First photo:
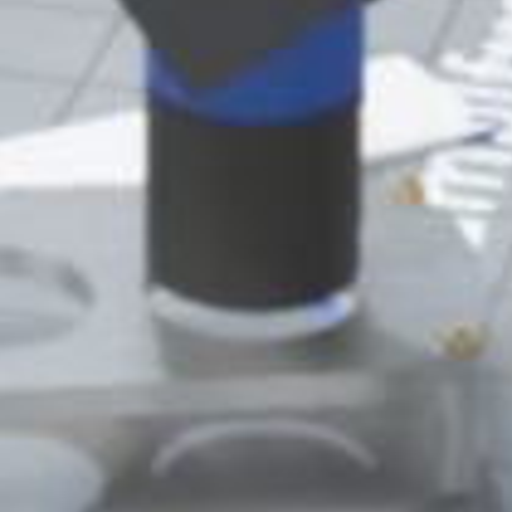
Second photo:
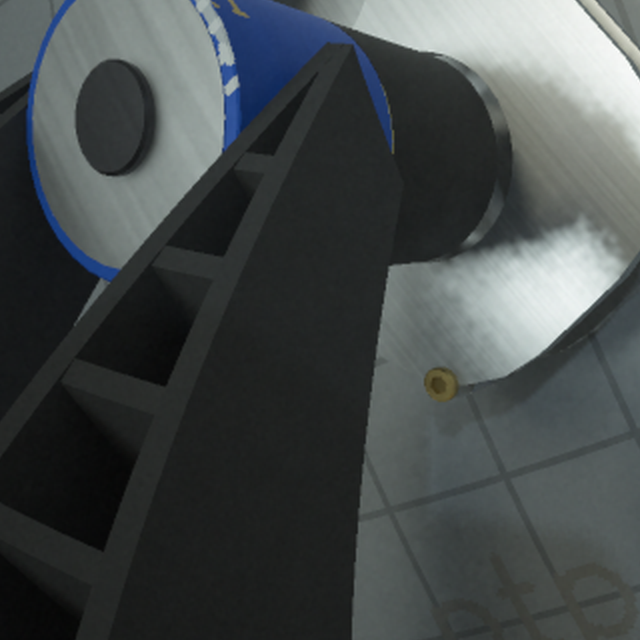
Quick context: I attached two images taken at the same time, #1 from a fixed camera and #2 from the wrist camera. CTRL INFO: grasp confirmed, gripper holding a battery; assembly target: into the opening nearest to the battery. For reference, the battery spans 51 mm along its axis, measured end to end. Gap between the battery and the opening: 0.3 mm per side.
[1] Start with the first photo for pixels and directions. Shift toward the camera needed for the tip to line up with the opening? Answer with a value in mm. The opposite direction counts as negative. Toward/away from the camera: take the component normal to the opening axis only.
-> -0.3
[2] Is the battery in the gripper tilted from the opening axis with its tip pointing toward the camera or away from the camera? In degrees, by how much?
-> 0°
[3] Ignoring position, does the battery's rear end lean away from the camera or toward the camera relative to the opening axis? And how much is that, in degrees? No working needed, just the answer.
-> 0°
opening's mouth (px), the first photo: x=252, y=286
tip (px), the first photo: x=252, y=264
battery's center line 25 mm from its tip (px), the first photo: x=254, y=77
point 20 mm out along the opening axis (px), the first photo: x=253, y=137
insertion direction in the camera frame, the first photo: [-0.09, 0.83, 0.55]
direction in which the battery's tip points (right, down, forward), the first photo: [-0.09, 0.83, 0.55]
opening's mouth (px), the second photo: x=417, y=156
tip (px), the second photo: x=404, y=156
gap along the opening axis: 3.0 mm
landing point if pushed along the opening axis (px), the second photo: x=416, y=157
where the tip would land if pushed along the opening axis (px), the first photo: x=252, y=287
